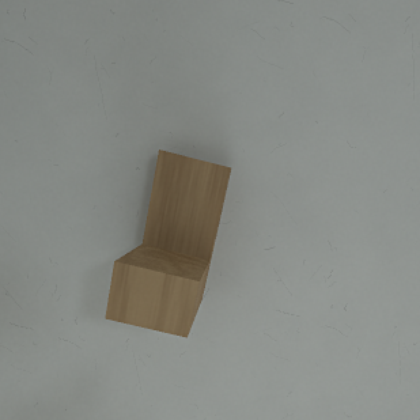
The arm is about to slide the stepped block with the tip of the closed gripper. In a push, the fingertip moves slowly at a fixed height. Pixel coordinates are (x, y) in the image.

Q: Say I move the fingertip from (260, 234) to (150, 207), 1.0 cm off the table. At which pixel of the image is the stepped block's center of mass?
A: (172, 258)

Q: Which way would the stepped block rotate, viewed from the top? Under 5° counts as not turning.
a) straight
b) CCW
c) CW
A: b
